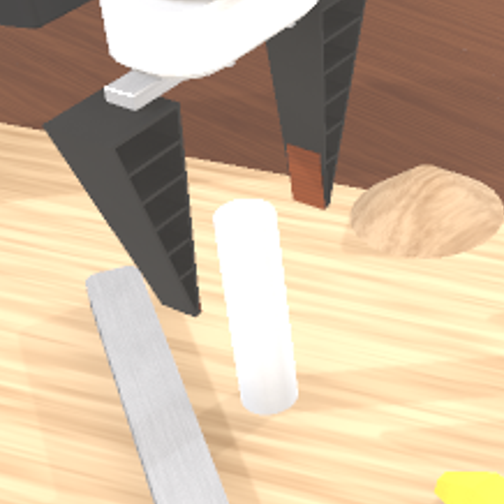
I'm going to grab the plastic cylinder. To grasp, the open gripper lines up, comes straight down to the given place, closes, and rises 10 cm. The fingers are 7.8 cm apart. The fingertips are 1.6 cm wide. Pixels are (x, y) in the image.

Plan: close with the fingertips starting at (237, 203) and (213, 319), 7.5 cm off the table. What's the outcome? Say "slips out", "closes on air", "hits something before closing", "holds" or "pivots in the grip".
holds
